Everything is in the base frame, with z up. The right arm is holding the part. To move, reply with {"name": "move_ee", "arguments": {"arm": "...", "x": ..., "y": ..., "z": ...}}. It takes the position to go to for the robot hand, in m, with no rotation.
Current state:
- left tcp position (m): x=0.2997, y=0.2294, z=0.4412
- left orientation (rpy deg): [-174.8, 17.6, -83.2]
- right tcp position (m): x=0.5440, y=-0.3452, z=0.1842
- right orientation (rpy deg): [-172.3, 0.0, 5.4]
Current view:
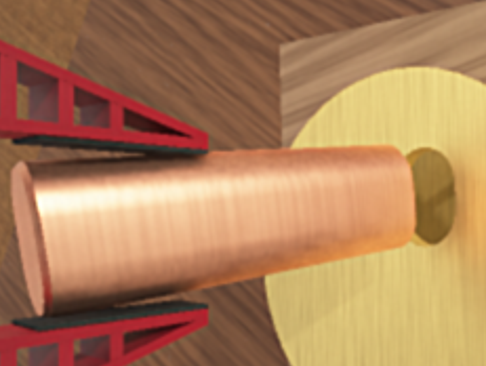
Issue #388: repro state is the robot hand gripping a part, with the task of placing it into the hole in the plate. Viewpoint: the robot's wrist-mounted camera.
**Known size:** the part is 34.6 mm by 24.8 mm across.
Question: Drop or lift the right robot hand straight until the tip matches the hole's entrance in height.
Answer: {"name": "move_ee", "arguments": {"arm": "right", "x": 0.5440, "y": -0.3452, "z": 0.1710}}
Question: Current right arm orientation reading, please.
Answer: [-172.3, 0.0, 5.4]
